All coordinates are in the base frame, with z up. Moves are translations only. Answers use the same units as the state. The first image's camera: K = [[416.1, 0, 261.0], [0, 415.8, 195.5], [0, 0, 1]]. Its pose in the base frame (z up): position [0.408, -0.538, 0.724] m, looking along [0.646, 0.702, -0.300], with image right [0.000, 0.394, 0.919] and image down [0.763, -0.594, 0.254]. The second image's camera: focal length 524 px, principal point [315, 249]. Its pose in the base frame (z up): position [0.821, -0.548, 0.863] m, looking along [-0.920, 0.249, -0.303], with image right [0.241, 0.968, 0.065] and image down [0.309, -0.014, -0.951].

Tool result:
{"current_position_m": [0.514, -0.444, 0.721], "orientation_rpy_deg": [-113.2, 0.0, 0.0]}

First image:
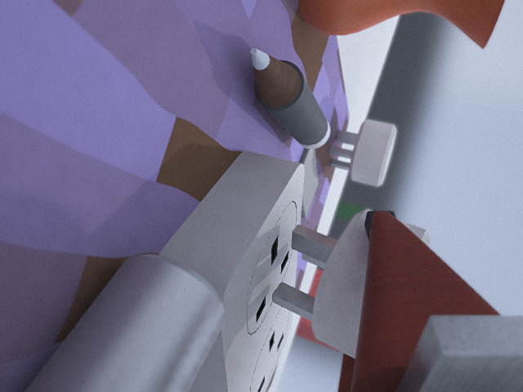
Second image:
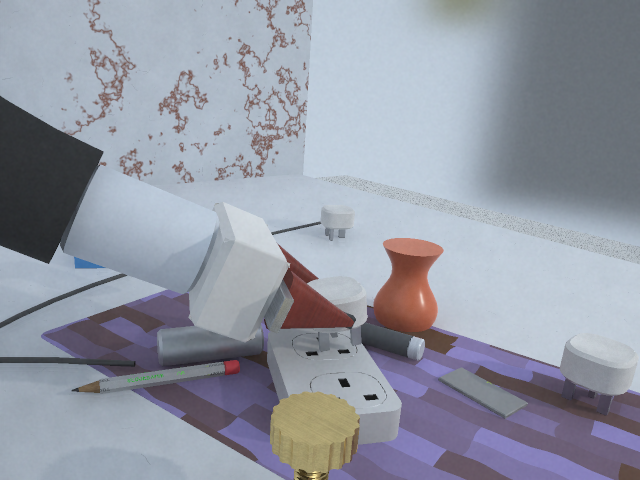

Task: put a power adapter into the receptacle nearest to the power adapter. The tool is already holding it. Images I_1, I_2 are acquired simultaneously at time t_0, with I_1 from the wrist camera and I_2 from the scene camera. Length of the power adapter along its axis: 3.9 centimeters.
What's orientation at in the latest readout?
[-113.2, 0.0, 0.0]
